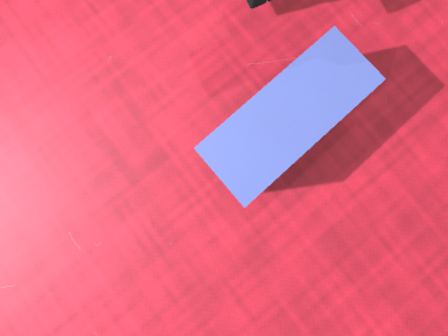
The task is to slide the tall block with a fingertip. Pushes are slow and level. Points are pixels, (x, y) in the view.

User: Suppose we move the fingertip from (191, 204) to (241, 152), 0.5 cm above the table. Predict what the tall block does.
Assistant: It slides along with almost no turn.
